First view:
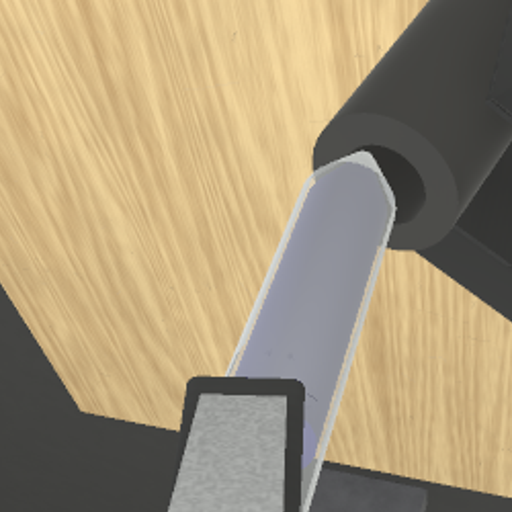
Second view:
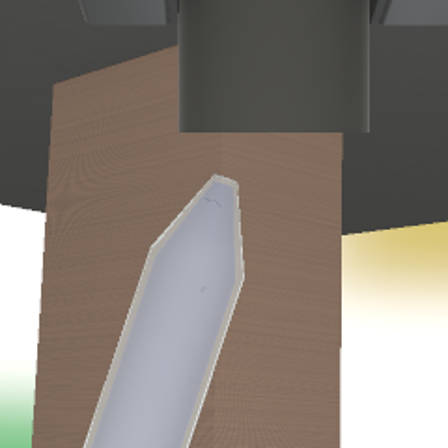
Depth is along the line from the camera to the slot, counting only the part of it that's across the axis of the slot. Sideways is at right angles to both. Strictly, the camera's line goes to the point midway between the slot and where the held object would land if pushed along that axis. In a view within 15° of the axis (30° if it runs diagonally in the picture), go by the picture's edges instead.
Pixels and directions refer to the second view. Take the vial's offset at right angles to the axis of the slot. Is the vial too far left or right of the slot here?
left

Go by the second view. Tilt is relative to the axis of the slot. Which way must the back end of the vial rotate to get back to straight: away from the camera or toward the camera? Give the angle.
Away from the camera, 6°

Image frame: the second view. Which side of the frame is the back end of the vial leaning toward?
Left

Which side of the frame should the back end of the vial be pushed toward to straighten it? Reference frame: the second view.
Right

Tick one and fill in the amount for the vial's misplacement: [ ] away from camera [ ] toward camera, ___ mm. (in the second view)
Away from camera, 5.6 mm

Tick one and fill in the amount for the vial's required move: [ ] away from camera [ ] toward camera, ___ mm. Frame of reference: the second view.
Toward camera, 5.6 mm

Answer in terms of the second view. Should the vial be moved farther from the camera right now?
No
